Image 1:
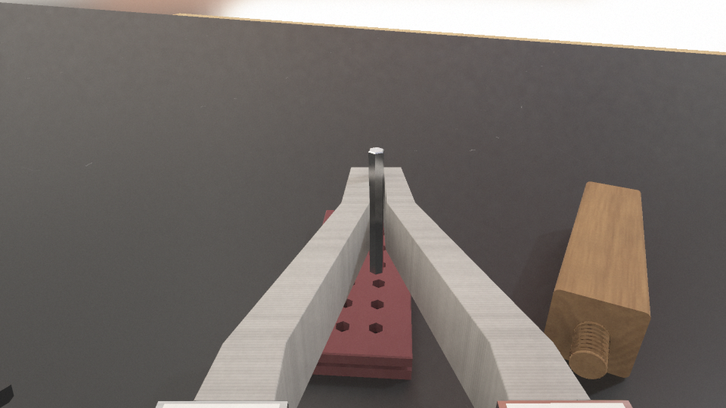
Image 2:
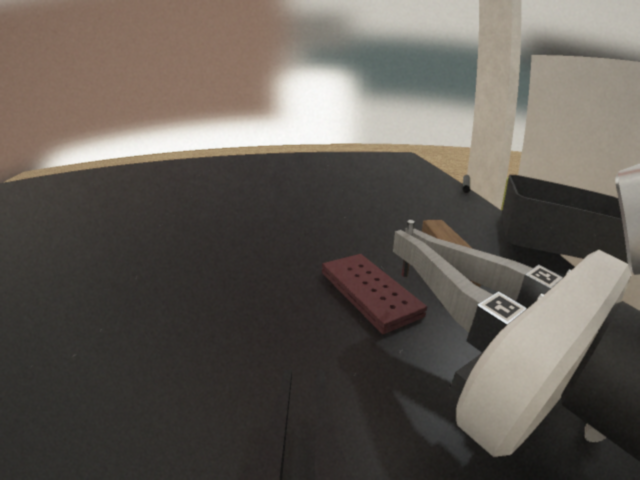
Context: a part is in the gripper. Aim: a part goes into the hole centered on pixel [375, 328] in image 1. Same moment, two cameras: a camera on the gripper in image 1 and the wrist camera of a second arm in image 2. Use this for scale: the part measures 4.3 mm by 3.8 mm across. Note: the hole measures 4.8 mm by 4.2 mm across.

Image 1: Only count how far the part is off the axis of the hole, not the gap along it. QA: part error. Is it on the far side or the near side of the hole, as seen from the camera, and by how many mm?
Far side, 3.8 mm
